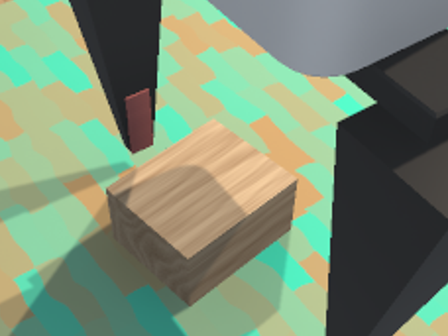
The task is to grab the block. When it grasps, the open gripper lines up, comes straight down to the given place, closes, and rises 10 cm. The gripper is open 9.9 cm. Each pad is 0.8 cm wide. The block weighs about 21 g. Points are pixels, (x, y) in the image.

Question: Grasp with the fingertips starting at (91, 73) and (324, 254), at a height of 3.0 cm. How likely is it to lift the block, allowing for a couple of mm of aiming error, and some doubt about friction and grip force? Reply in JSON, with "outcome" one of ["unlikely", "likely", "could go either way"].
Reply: {"outcome": "unlikely"}
